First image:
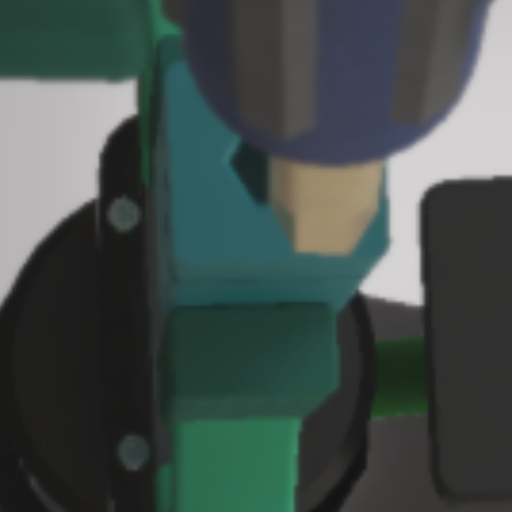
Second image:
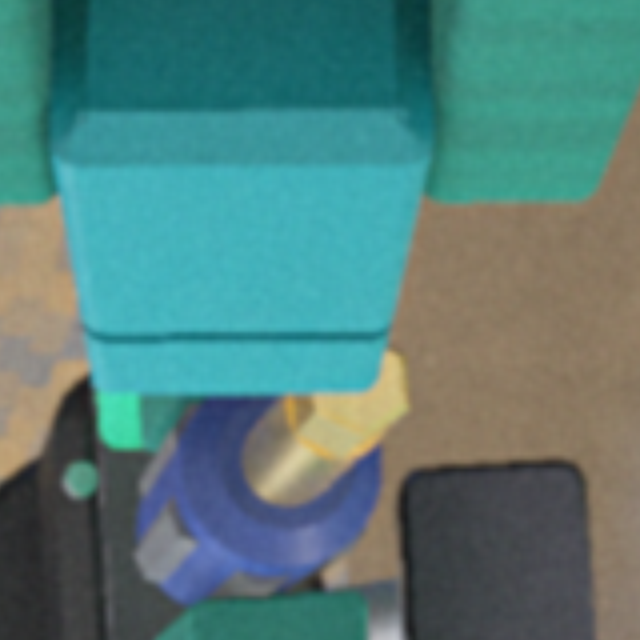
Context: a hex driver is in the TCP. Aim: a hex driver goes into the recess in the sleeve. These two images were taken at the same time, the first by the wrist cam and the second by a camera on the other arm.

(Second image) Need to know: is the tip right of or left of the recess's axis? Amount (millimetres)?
Right, 10 mm
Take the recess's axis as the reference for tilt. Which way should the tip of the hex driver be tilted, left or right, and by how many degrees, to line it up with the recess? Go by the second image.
Left, 7.9 degrees
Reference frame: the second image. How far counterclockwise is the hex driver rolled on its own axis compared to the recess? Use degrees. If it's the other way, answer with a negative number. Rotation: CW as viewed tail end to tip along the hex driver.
-4.2
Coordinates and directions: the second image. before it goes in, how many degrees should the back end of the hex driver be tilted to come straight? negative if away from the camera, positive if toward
+3.8°
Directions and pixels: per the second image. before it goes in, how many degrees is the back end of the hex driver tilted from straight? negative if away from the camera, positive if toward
-3.8°
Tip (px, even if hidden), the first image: [323, 210]
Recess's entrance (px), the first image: [279, 160]
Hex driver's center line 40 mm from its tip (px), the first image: [332, 13]
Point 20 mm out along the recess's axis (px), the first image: [299, 112]
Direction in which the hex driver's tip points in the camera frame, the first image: [-0.03, 0.17, 0.98]
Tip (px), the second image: [361, 382]
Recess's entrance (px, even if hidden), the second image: [235, 245]
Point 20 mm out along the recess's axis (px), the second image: [233, 338]
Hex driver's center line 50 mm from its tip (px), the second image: [264, 485]
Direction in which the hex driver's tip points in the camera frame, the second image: [0.11, -0.09, -0.99]
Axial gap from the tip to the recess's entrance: 29 mm
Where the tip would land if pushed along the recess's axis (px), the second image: [388, 253]
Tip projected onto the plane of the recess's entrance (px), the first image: [290, 267]
